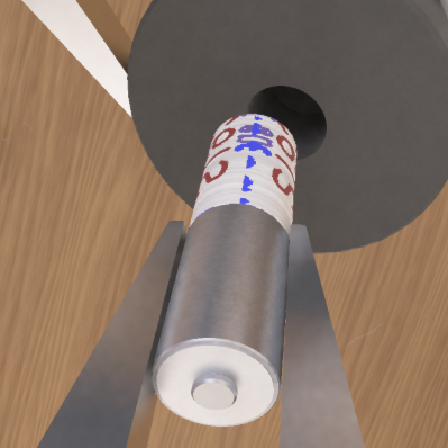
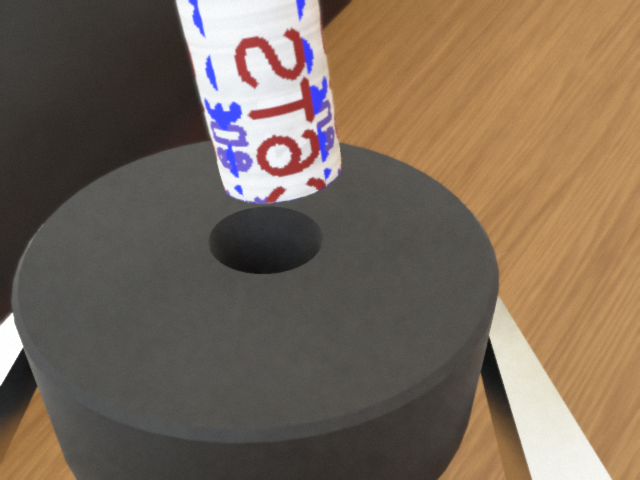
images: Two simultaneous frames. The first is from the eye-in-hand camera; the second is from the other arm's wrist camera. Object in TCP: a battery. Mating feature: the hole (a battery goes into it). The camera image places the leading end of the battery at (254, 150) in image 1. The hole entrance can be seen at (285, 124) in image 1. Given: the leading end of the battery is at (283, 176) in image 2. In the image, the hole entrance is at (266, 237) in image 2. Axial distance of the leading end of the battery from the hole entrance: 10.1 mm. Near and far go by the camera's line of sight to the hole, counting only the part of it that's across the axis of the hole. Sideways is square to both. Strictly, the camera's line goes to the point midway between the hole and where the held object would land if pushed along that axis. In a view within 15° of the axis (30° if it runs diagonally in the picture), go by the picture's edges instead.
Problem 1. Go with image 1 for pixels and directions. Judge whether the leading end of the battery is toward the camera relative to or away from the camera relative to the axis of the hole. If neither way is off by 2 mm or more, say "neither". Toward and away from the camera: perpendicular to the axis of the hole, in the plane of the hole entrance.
neither
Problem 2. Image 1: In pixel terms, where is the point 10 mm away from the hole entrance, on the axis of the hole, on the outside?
(271, 152)
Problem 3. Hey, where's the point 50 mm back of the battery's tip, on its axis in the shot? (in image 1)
(215, 387)
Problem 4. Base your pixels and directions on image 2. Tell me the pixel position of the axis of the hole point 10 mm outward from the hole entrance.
(262, 171)
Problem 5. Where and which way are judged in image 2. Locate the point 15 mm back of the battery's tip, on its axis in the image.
(258, 51)
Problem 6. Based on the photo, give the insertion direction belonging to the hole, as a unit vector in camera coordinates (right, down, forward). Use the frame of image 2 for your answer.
[-0.01, 0.81, 0.59]
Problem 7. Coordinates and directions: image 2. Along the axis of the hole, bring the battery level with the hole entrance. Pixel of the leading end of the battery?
(285, 244)
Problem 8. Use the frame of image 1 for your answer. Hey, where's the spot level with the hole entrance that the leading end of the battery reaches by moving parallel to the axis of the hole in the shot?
(269, 122)
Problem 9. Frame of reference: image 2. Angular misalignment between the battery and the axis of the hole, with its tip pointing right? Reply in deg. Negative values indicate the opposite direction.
9
